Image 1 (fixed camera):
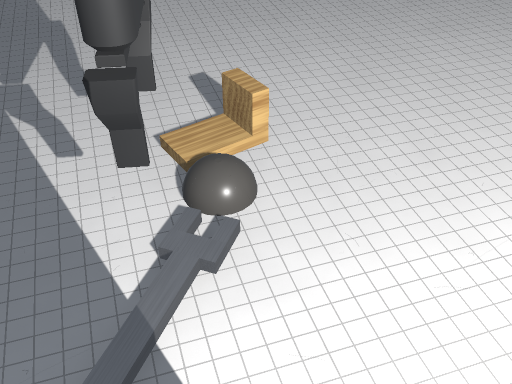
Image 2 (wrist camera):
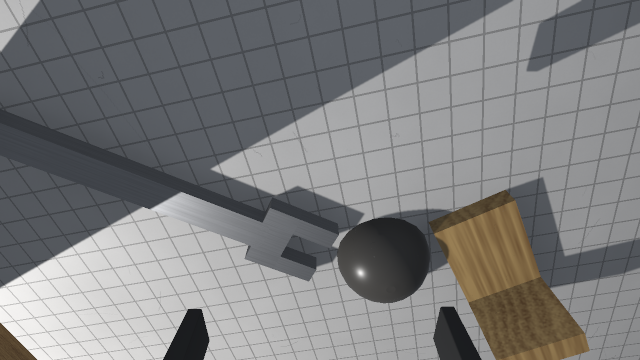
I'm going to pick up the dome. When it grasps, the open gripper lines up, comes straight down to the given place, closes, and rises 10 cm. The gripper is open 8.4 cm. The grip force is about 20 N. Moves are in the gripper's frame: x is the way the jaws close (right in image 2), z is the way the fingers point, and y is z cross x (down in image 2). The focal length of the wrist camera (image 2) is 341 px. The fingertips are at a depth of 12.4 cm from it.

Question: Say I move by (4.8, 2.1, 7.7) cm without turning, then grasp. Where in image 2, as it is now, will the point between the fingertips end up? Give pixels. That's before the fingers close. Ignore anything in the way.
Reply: (401, 235)

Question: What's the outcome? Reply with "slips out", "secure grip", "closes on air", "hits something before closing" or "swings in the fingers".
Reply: slips out

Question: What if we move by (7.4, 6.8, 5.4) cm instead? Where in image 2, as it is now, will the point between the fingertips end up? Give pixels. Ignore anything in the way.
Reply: (445, 322)
